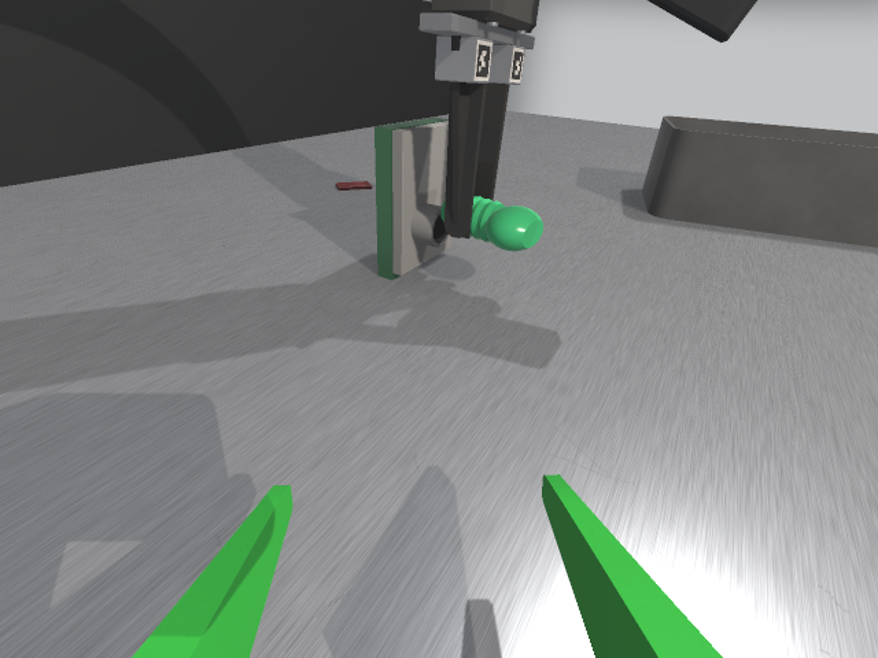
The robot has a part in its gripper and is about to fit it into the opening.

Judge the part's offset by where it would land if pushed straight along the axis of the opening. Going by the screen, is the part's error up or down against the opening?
The error is up on the screen.

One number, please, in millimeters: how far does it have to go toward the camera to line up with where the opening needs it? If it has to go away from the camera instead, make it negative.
-3.4 mm

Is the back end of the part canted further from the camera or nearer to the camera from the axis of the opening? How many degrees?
7° nearer
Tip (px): [448, 209]
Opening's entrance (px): [441, 227]
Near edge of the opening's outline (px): [434, 226]
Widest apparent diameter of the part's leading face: 26 px
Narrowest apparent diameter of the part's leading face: 15 px
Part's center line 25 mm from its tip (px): [484, 219]
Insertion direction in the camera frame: [-0.85, -0.31, 0.42]
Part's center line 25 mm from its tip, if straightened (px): [487, 218]
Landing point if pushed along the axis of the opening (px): [443, 208]
